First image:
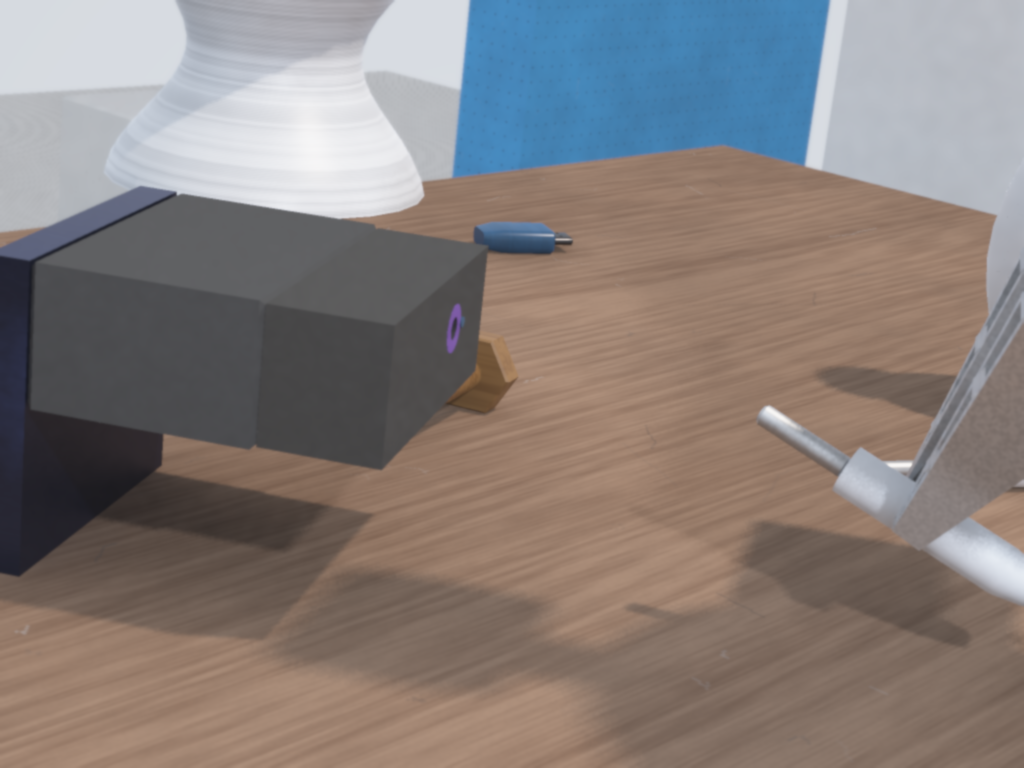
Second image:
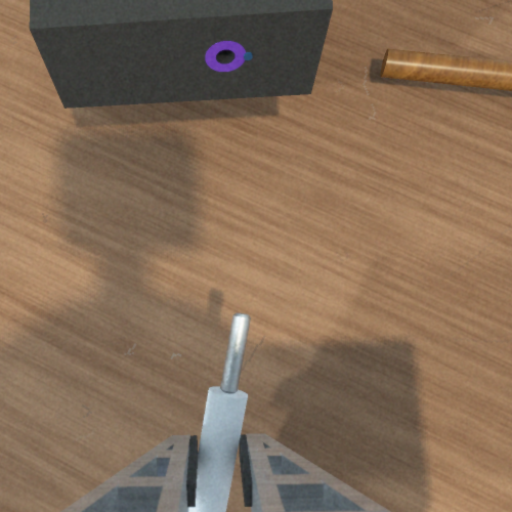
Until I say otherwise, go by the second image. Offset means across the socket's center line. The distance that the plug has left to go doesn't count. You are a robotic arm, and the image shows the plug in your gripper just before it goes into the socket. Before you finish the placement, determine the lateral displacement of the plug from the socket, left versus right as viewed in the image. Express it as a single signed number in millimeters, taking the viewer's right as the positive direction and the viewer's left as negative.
+2 mm
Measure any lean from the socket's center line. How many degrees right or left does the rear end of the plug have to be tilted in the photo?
12° right.
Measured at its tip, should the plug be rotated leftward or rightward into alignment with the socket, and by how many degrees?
Leftward, 12°
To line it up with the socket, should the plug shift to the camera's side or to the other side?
the camera's side
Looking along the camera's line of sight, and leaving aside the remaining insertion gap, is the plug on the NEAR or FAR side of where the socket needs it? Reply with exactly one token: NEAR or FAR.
FAR
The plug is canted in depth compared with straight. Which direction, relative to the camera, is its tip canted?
Toward the camera
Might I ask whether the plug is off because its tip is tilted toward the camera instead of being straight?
Yes
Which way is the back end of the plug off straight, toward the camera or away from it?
Away from the camera, by 21°.
